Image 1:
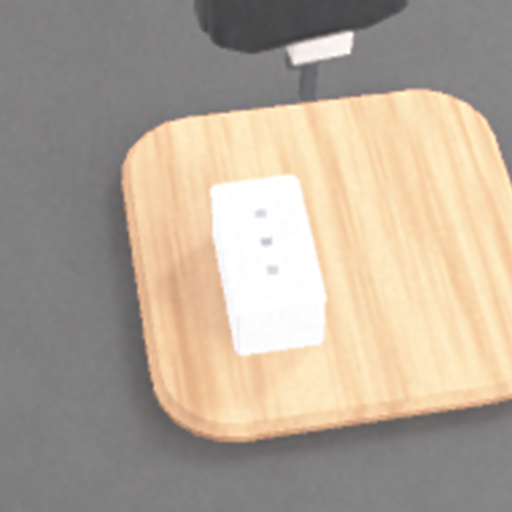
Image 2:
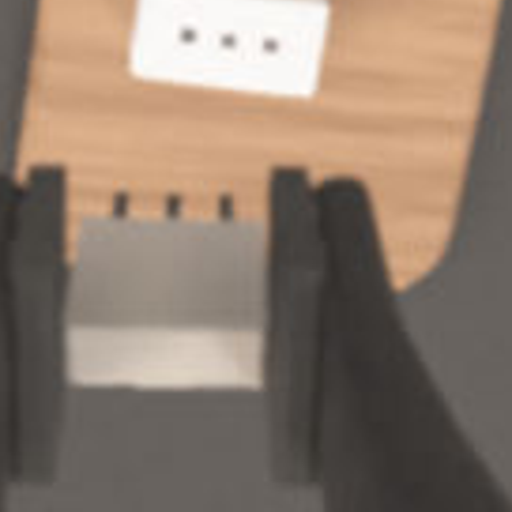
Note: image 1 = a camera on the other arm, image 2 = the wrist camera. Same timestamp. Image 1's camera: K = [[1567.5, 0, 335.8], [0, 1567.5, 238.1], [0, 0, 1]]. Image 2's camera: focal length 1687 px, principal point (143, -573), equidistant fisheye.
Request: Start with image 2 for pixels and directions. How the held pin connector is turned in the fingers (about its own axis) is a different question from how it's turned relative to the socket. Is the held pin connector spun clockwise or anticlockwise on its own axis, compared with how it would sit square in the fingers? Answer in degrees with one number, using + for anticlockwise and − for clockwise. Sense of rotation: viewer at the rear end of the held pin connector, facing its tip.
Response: 0
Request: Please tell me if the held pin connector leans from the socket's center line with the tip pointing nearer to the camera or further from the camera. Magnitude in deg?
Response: 2° nearer
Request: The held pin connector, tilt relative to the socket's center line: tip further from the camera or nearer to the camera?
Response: nearer
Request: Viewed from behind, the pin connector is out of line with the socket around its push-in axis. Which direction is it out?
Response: Counterclockwise
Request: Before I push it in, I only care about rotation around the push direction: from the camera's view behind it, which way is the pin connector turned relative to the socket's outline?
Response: Counterclockwise
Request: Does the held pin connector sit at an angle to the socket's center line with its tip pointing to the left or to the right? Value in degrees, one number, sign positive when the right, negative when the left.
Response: 2
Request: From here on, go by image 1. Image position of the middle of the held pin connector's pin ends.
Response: (292, 65)
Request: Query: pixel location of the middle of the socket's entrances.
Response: (266, 240)
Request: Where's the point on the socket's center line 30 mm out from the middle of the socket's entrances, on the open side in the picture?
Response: (266, 19)
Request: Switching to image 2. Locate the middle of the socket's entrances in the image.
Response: (229, 41)
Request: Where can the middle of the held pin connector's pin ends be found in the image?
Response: (174, 199)
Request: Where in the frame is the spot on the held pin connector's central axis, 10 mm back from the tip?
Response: (169, 273)
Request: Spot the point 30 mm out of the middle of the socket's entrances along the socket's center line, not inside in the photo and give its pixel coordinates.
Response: (246, 196)
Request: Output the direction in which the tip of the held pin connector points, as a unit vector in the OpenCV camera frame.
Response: [0.04, -0.04, 1.00]
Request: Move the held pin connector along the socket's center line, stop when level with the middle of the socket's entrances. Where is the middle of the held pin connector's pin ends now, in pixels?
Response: (172, 48)
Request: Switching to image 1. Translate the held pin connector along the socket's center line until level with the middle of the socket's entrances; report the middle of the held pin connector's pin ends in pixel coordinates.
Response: (288, 276)
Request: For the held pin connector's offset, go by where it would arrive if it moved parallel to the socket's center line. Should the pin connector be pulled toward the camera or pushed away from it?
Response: pushed
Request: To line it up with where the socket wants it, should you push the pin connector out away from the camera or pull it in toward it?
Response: Push out
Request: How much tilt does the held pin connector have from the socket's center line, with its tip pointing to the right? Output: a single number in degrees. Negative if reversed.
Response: -3
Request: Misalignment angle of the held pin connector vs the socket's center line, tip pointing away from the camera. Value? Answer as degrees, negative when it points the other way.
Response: 1
